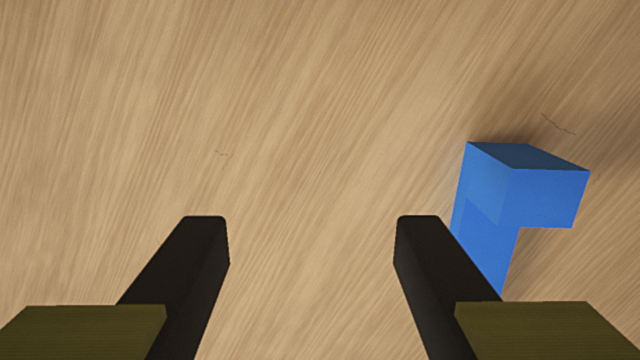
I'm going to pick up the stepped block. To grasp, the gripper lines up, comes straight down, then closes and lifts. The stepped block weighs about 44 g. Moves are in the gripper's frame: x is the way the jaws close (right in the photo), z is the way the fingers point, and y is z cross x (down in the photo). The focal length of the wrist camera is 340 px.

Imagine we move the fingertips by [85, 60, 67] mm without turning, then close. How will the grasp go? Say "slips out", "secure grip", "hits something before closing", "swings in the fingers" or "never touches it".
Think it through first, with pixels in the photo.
Open fingertips: [428, 272] and [513, 271]
Their height above the table: 3 mm
Way in: clear.
The fingers overlap it by 7 mm from their tips.
Width at the pads: 29 mm
Once gripped, the pads press on it head-on.
Weight: about 44 g
Center of mass: [495, 218], 37 mm horizontally from the middle of where it's gripped
The pads can hold that.
Answer: secure grip
